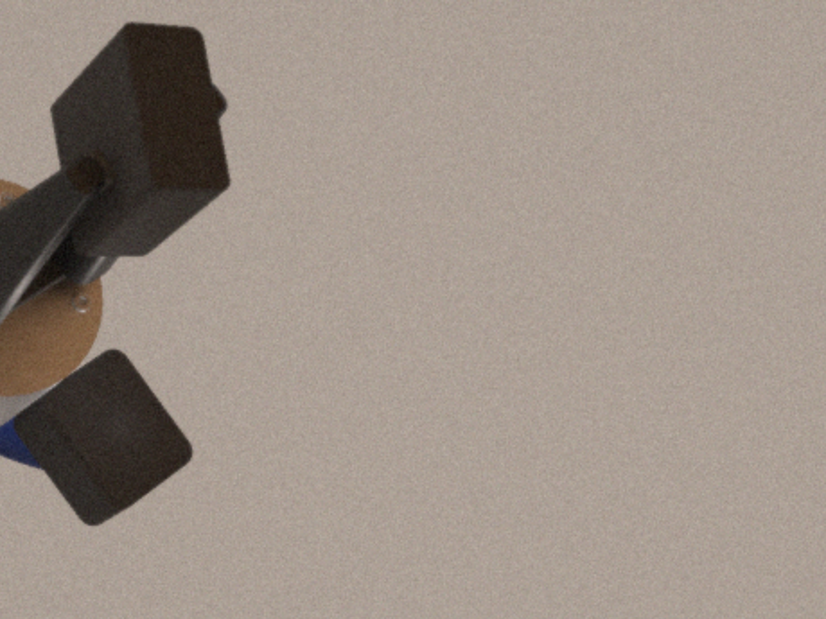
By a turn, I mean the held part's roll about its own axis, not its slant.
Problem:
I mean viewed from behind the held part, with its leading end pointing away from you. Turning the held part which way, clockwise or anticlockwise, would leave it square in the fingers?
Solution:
Clockwise
